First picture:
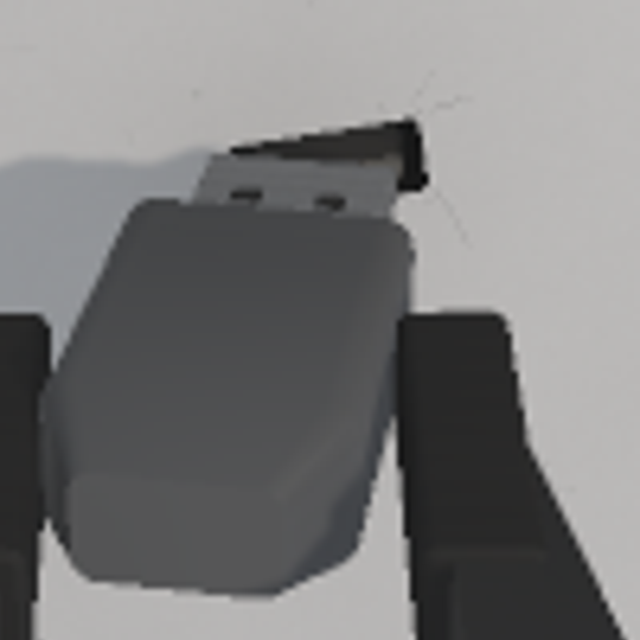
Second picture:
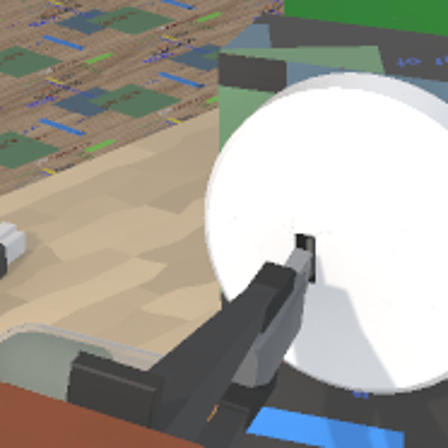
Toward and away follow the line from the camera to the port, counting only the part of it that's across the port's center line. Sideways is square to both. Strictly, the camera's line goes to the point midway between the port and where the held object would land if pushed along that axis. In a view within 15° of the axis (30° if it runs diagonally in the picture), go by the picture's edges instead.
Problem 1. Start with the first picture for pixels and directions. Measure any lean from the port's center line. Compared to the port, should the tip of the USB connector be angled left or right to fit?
Left.

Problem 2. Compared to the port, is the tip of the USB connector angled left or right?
Right.

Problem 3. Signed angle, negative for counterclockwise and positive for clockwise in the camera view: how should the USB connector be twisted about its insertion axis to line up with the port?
-10°

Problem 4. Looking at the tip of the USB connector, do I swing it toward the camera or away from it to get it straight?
Away

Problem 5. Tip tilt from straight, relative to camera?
2° toward the camera.

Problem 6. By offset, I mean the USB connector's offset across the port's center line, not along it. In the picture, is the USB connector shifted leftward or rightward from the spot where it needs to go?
It's shifted leftward.

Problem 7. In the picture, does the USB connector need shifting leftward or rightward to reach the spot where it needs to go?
It needs shifting rightward.
